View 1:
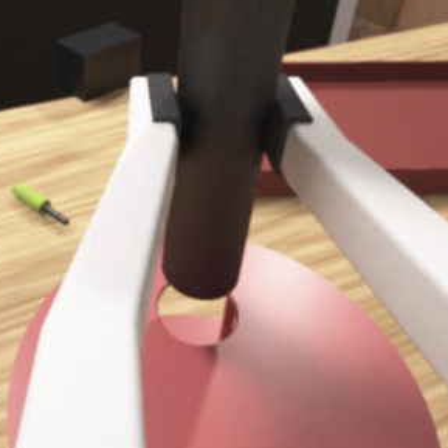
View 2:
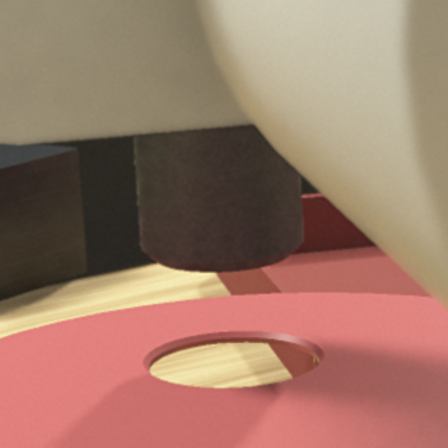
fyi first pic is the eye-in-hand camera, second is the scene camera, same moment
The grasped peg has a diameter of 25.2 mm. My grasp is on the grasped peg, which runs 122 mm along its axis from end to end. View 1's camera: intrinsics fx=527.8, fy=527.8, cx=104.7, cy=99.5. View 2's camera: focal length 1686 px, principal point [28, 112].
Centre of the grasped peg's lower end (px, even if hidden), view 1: [199, 272]
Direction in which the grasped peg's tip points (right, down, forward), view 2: [0.08, 0.98, 0.16]
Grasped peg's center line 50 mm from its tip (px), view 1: [216, 149]
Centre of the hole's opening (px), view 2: [232, 357]
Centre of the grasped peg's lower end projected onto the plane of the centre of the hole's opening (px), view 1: [195, 305]

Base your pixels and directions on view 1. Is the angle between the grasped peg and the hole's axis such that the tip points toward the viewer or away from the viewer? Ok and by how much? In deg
0°

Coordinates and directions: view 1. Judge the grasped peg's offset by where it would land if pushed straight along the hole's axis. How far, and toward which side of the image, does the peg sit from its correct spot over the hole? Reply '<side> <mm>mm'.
left 0.7mm

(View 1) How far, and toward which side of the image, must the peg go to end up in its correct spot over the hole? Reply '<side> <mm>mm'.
right 0.7mm
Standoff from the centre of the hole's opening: 16.4 mm
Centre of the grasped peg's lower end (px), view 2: [222, 254]
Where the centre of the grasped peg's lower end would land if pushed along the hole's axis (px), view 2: [229, 355]
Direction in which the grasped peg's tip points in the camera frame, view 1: [0.00, 0.86, 0.52]

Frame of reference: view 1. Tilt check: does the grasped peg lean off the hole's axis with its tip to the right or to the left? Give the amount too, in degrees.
0°
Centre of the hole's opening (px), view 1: [196, 308]
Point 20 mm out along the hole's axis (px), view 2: [224, 233]

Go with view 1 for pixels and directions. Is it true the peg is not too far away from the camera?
No

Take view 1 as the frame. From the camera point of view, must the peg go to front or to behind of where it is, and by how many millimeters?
To front, 1.1 mm
